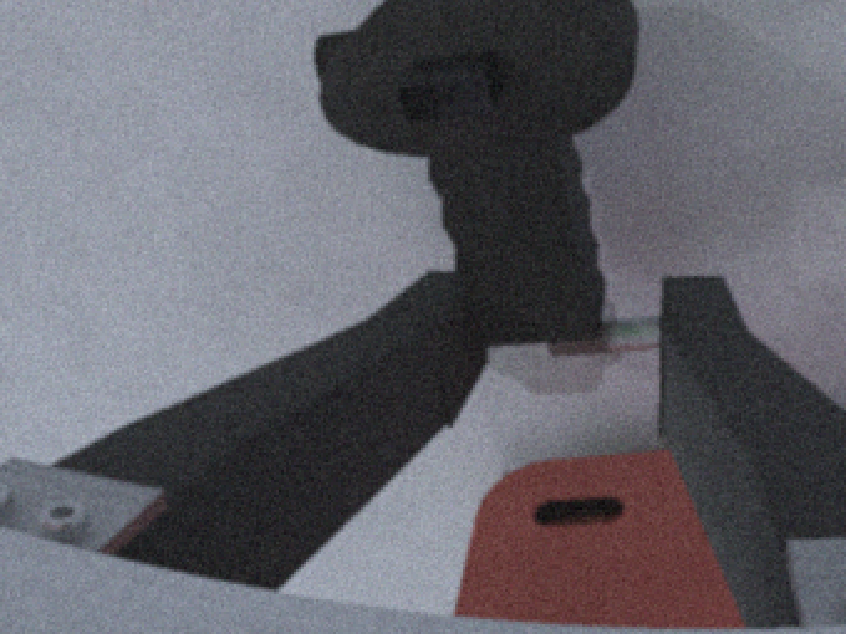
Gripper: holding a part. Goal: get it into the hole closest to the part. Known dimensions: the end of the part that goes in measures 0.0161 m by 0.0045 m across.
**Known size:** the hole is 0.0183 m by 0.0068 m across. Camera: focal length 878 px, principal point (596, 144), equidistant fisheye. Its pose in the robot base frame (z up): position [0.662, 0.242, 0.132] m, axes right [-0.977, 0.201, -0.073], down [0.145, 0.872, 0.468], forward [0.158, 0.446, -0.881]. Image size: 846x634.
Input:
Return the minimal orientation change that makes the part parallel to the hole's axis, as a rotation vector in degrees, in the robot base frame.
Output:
[0, 0, 2]
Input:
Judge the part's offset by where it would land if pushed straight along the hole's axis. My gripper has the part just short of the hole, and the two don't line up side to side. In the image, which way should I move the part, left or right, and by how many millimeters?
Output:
Left, 4.6 mm
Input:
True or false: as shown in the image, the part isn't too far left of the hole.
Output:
True
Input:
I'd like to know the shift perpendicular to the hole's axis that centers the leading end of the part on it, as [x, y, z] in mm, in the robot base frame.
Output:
[5.0, 0.0, -0.3]
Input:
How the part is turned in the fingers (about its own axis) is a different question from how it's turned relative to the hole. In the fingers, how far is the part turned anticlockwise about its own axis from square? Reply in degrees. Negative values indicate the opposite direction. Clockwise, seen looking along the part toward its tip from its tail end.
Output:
0
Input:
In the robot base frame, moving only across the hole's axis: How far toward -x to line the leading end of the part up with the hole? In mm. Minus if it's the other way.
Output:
-5.0
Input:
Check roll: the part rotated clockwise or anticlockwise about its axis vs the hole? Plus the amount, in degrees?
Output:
0 degrees
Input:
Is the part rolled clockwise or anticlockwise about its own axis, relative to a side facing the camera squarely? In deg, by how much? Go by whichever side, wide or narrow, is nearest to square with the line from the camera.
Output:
clockwise, 16 degrees
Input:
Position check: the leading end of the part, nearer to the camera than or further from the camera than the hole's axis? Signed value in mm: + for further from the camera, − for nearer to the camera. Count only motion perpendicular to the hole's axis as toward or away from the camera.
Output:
-1.9
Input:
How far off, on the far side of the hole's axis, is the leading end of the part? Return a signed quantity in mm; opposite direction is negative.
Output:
-1.9
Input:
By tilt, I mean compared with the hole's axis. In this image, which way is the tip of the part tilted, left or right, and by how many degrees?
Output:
Left, 2 degrees
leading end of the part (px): (563, 387)
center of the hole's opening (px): (578, 511)
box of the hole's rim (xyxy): [533, 496, 623, 526]
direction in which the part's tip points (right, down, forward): [0.16, 0.88, 0.45]
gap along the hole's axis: 34.3 mm
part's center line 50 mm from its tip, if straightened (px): (484, 127)
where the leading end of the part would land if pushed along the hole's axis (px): (603, 510)
